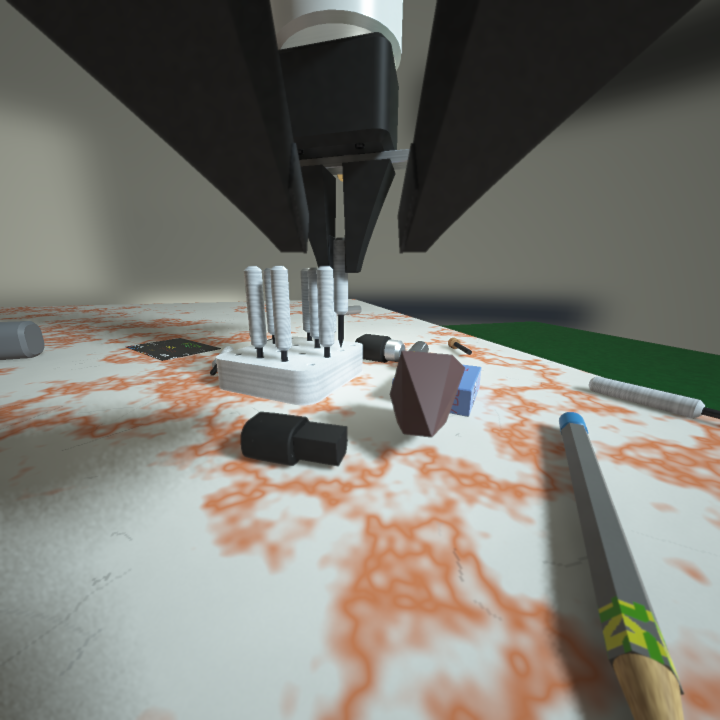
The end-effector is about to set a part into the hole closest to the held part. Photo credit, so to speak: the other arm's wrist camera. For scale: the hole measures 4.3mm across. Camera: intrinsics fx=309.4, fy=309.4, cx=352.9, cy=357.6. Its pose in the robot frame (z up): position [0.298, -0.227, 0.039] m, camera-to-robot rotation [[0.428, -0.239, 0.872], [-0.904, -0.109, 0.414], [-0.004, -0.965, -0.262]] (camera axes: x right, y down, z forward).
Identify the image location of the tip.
(340, 347)
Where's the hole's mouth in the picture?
(340, 350)
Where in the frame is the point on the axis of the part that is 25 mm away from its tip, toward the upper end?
(340, 311)
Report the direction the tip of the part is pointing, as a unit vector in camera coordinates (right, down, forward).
[-0.01, 0.98, 0.22]
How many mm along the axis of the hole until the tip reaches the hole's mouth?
1.8 mm
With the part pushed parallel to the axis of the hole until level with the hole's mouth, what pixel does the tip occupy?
(341, 350)
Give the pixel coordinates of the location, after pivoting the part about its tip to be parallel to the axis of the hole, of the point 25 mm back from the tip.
(340, 311)
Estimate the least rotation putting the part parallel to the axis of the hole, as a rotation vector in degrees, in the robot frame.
[1, -2, 0]
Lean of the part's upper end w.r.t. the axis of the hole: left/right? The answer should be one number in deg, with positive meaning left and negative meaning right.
-1
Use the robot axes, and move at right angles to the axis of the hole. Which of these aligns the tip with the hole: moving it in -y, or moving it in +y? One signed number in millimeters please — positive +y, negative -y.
0.0
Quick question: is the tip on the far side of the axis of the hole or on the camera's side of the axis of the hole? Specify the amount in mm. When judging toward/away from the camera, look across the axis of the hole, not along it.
Unclear from this view: somewhere between 7.0 mm to the camera's side and 6.0 mm to the far side. A closer look or another angle would help.
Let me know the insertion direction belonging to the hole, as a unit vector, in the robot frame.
[0.00, 0.00, -1.00]
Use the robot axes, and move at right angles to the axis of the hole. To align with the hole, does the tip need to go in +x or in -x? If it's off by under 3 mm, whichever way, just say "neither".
neither
